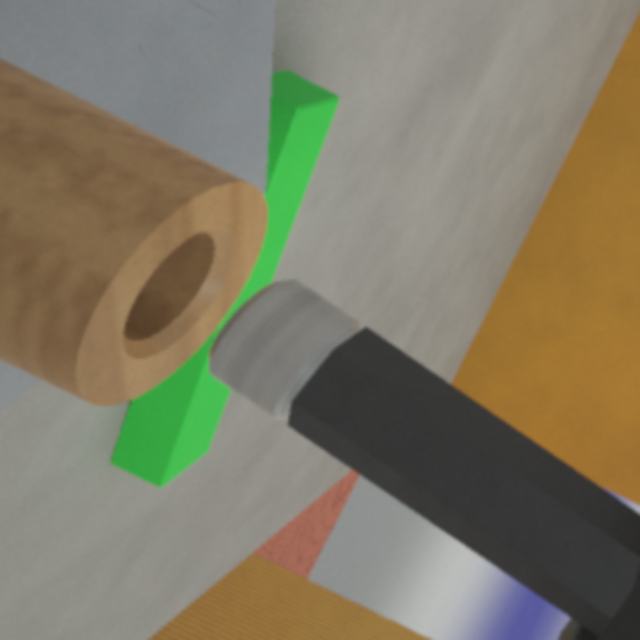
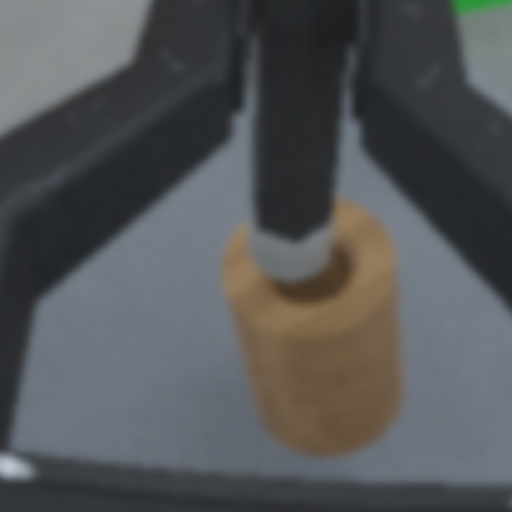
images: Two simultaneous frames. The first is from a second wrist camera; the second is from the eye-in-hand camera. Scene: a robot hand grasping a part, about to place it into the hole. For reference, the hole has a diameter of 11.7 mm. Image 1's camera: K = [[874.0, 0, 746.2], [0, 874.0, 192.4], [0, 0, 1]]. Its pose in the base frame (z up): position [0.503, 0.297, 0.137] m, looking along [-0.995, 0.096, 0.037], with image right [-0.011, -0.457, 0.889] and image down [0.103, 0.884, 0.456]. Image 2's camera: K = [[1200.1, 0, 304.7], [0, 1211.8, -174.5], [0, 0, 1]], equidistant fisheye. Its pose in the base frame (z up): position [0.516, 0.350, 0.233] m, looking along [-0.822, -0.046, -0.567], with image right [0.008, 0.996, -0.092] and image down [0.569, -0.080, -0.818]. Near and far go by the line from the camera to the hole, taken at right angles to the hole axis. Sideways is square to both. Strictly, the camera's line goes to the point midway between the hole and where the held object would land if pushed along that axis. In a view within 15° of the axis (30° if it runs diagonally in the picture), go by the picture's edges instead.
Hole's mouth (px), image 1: [182, 291]
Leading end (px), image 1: [248, 320]
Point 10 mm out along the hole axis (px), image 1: [276, 338]
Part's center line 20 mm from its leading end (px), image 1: [425, 441]
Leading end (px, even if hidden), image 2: [288, 248]
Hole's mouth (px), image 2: [308, 263]
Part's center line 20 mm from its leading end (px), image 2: [294, 153]
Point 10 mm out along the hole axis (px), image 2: [301, 220]
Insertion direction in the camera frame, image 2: [0.09, 0.82, 0.57]
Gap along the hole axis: 8 mm
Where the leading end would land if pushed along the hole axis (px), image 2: [294, 282]
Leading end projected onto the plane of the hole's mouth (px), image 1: [168, 281]
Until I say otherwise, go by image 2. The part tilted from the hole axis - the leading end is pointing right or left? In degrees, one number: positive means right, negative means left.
-8
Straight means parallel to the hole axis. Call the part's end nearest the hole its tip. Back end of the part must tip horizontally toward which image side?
Left
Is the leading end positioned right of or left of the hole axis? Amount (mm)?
2 mm left
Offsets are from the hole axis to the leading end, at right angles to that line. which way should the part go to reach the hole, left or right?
right
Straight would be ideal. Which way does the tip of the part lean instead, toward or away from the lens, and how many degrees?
Away from the lens, 2°
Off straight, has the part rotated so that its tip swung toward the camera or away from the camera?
Away from the camera
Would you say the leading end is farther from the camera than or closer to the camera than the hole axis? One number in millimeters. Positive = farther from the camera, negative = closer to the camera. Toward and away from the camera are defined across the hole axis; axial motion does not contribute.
-3
